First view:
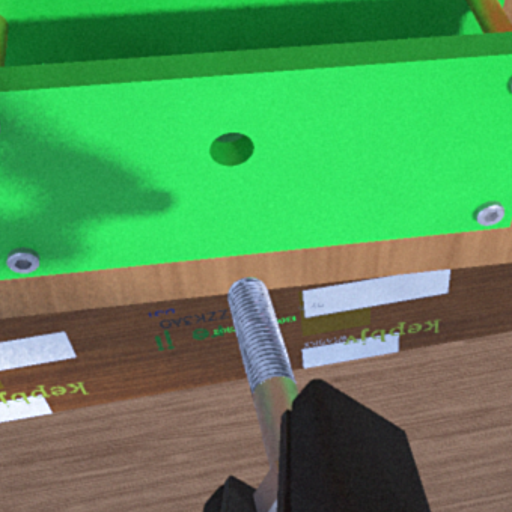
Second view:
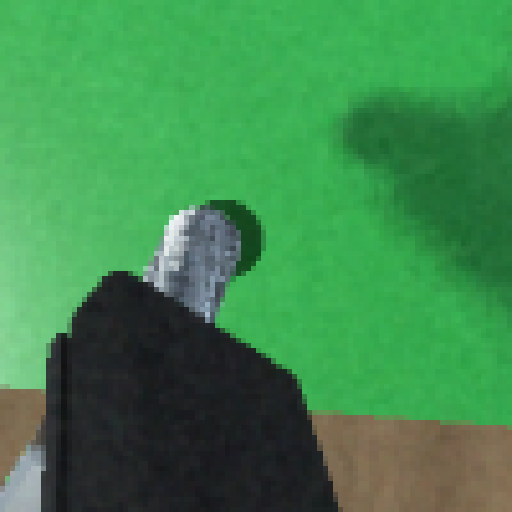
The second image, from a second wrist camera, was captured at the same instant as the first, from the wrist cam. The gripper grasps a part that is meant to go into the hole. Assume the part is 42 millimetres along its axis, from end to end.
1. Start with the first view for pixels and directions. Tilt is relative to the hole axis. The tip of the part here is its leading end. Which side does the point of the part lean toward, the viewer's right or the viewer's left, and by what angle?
The viewer's left, 4°
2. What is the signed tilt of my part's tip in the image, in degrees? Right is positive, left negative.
-4°
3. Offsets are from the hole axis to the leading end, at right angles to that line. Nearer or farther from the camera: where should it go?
nearer
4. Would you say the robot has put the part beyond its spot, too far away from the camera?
Yes
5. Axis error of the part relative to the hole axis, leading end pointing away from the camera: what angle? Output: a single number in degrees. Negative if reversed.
15
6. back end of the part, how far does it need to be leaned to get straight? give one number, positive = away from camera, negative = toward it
+15°
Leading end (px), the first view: [247, 292]
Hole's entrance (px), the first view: [231, 149]
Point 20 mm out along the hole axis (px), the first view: [246, 237]
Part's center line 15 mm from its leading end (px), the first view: [265, 358]
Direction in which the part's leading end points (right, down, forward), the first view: [-0.22, -0.53, 0.82]
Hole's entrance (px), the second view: [223, 239]
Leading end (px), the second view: [202, 240]
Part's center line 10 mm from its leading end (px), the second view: [180, 293]
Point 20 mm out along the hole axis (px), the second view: [199, 269]
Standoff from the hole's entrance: 27.8 mm
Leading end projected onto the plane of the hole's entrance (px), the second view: [235, 203]
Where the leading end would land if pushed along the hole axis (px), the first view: [226, 165]
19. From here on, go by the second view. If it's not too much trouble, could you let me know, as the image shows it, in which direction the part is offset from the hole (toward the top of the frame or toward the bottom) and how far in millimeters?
Toward the top of the frame, 3.3 mm
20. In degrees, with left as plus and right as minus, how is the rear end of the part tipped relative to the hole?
+3°
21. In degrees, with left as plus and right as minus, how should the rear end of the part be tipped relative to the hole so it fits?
-3°
